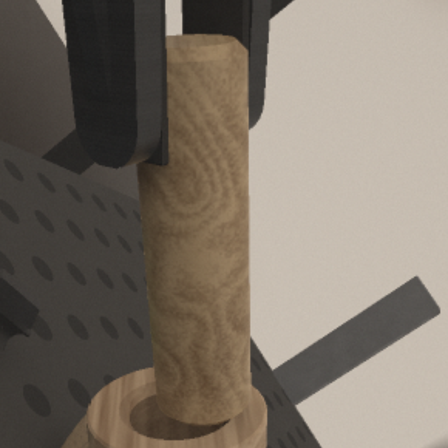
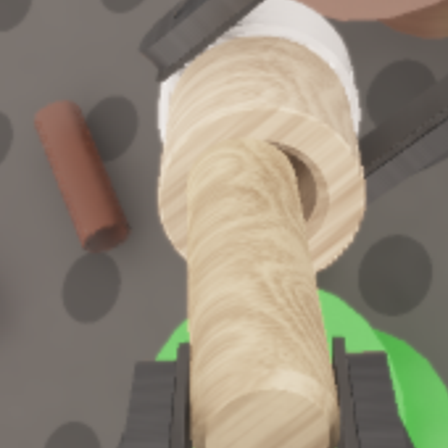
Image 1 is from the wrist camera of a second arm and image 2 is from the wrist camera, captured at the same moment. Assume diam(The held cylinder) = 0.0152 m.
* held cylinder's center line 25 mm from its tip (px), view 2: (251, 279)
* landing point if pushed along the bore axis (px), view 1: (204, 405)
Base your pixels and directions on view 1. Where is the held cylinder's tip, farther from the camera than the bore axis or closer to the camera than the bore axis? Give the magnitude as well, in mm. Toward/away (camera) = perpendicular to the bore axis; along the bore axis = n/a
0.2 mm farther
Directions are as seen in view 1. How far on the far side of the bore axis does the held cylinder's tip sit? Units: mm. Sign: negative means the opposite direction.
0.2
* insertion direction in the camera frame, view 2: [-0.08, -0.42, 0.91]
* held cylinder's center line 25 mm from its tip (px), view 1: (197, 260)
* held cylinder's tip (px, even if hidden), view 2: (241, 182)
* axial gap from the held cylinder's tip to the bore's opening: 0.4 mm
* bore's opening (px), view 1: (177, 407)
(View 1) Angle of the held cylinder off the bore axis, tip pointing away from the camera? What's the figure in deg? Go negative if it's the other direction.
2
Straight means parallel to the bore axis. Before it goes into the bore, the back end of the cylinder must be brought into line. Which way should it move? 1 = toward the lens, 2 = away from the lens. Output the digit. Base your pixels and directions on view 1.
2
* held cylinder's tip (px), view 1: (204, 403)
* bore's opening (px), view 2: (262, 200)
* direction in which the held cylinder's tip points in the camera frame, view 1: [0.03, 0.86, 0.51]
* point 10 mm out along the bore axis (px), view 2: (264, 237)
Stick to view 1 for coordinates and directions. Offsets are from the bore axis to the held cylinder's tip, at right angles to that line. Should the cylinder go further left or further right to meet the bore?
left
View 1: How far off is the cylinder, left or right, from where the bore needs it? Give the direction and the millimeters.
4.4 mm right
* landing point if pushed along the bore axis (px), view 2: (241, 180)
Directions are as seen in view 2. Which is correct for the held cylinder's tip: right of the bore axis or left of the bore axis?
left
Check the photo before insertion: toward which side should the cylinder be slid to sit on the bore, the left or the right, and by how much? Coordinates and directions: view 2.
The right, 3.0 mm
